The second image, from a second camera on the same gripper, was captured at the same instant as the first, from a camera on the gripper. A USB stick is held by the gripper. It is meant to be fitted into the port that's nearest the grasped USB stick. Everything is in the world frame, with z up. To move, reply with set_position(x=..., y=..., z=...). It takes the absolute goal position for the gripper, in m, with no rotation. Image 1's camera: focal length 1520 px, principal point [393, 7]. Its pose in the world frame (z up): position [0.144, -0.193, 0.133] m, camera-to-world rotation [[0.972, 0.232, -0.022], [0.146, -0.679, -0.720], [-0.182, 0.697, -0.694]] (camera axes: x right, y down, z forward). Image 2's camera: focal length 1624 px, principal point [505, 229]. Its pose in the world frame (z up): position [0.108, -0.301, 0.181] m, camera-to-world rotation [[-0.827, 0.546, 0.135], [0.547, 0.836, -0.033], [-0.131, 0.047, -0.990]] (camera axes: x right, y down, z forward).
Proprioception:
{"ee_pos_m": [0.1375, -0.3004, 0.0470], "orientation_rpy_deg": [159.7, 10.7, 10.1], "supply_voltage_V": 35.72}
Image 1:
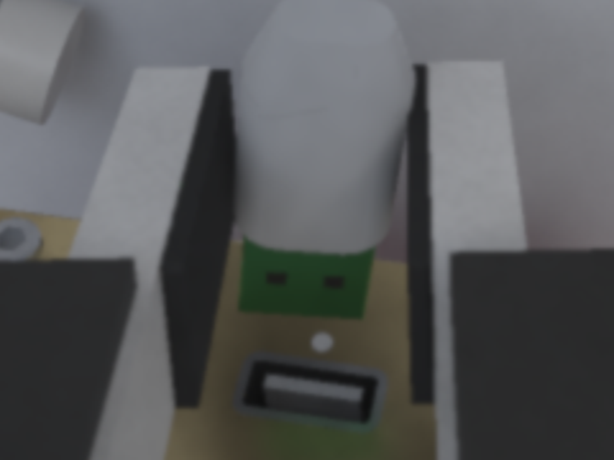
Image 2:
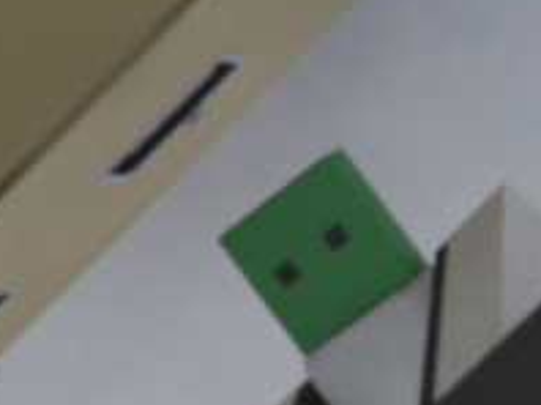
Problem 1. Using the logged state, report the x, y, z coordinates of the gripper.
[0.1375, -0.3004, 0.0470]
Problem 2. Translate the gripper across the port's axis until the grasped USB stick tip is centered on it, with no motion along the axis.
set_position(x=0.1387, y=-0.3002, z=0.0513)
